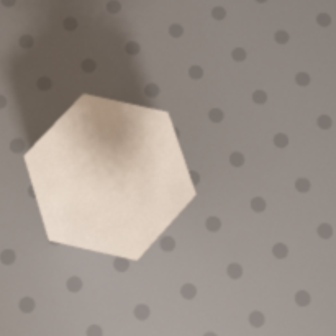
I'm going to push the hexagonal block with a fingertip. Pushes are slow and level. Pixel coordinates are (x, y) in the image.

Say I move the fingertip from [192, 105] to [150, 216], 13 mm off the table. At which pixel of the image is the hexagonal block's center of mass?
[107, 182]

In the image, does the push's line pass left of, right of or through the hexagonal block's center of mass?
Right of it

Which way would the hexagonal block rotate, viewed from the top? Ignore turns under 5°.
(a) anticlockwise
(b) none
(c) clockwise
c
